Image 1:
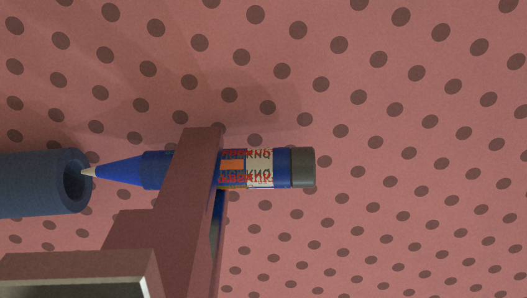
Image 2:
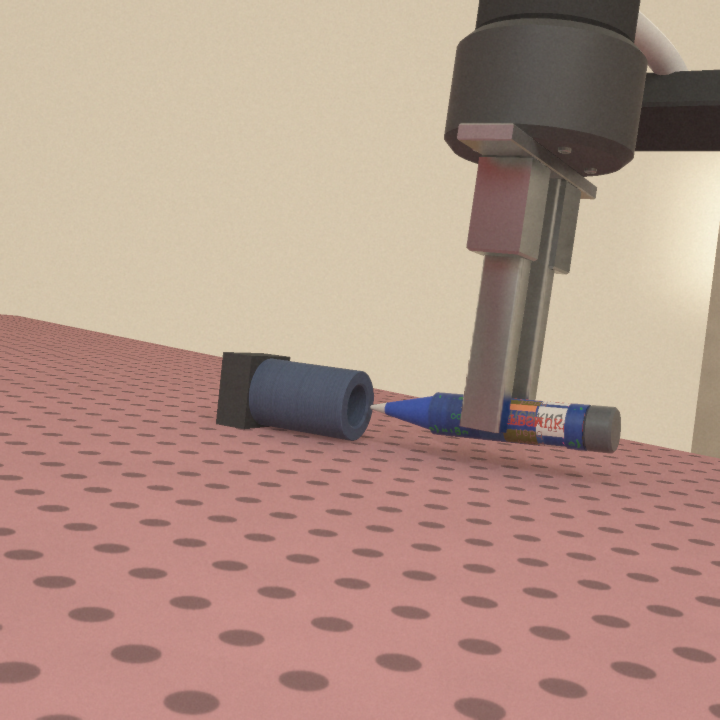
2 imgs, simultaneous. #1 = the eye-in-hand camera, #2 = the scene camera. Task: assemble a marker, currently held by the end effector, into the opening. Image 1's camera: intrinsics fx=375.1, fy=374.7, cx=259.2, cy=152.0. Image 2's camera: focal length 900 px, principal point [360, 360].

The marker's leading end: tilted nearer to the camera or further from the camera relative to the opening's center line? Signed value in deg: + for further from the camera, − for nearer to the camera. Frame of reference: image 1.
+2

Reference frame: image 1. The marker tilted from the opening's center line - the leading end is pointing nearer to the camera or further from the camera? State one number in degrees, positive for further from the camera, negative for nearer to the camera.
+2

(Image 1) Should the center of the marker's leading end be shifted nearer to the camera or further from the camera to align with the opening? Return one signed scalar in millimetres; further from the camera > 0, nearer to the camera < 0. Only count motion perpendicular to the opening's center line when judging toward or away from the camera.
+2.4

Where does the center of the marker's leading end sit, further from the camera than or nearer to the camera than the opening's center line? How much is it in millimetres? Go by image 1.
Nearer, 2.4 mm

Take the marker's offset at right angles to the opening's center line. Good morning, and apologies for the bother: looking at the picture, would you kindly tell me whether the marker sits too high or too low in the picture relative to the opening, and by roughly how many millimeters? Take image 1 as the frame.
Too high, by 3.6 mm

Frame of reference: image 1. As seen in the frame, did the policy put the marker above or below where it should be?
Above

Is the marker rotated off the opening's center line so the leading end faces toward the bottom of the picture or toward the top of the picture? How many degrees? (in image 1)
Up, 3°

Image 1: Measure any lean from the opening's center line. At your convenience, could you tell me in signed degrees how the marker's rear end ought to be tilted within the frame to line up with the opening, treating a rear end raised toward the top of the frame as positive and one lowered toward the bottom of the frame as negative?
+3°
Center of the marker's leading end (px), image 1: [81, 171]
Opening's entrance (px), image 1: [76, 180]
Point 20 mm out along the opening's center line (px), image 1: [117, 176]
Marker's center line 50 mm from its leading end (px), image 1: [187, 169]
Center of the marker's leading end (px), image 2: [371, 407]
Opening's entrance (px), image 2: [358, 406]
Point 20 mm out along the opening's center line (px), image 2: [399, 412]
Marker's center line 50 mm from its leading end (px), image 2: [478, 417]
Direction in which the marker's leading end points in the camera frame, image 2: [-0.87, -0.06, 0.48]
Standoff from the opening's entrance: 4.4 mm
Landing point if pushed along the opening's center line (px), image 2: [362, 405]
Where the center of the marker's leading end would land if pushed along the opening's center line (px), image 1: [72, 172]
